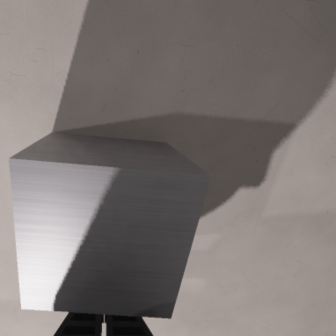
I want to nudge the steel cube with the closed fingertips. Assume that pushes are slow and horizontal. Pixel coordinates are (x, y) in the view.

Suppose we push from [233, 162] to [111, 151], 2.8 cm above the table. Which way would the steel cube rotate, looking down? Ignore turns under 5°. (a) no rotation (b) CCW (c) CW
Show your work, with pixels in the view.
In the view, it goes mostly left.
The center of mass is at [104, 213].
The push's line passes above the center of mass.
Pushing left, above the center of mass, turns it counterclockwise.
Answer: b
